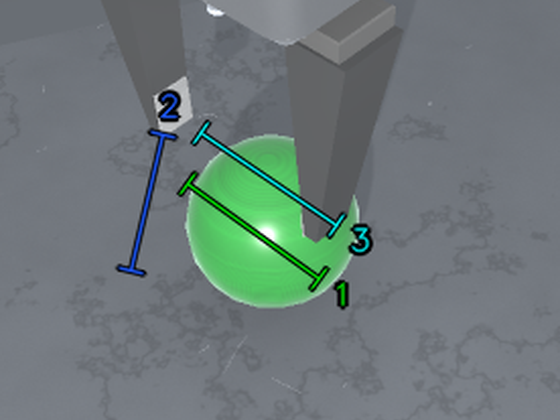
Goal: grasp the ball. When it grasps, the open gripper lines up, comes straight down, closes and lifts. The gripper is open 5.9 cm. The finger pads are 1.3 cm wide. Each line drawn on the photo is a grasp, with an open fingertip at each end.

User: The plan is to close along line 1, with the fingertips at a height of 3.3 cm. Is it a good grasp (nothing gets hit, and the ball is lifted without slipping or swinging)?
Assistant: Yes.
